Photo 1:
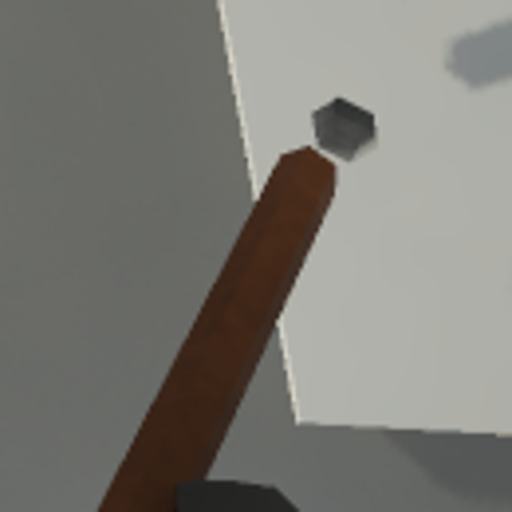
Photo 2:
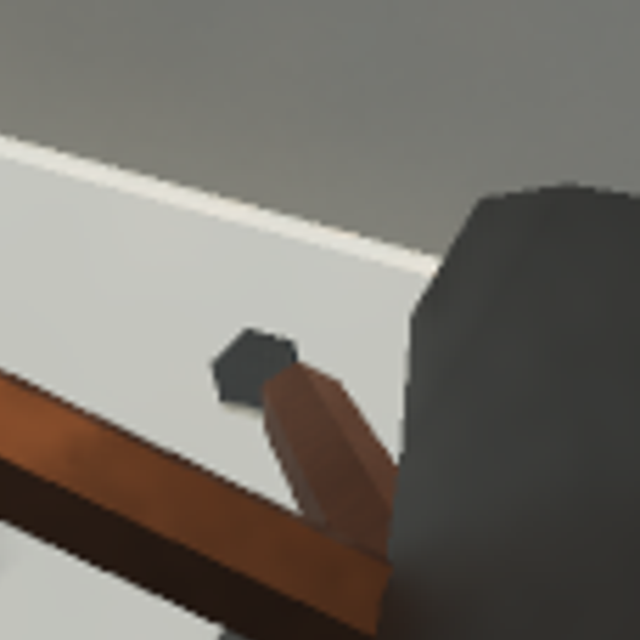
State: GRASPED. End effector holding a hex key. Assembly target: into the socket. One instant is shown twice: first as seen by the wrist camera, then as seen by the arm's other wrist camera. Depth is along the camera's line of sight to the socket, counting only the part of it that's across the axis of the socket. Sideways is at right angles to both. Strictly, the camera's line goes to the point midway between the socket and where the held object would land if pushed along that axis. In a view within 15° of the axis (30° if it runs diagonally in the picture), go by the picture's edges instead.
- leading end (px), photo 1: [308, 172]
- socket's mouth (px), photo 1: [345, 130]
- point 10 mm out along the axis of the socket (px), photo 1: [304, 211]
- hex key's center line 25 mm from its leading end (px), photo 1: [180, 436]
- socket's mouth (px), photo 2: [258, 375]
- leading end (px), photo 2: [301, 404]
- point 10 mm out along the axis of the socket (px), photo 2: [277, 407]
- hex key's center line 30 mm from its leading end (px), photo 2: [370, 529]
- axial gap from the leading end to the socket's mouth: 0.77 cm
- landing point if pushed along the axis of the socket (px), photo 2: [284, 380]
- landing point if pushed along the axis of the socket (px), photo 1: [340, 111]
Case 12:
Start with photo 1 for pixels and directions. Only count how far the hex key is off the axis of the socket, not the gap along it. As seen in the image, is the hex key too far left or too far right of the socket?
Too far left
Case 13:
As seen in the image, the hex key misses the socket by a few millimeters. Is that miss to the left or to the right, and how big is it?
To the left, 0.8 mm
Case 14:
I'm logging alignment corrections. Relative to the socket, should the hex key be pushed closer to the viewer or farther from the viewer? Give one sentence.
It should be pushed farther from the viewer.
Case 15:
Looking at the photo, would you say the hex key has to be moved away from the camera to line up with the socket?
Yes
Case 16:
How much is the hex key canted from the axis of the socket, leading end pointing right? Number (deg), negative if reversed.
-1
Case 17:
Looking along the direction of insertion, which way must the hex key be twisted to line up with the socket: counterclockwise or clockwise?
counterclockwise
